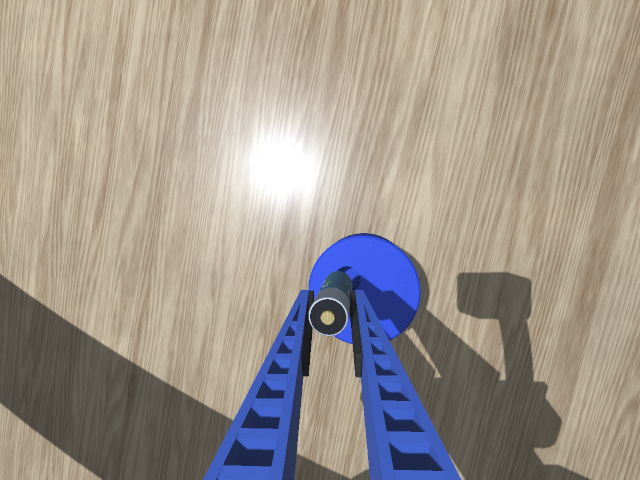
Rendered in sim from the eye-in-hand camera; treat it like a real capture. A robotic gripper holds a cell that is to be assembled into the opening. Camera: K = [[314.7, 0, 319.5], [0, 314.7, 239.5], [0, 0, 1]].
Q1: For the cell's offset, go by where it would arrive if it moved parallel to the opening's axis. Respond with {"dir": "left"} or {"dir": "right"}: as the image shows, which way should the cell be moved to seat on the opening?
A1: {"dir": "right"}

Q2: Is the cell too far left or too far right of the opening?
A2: left

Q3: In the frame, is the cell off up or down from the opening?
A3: up
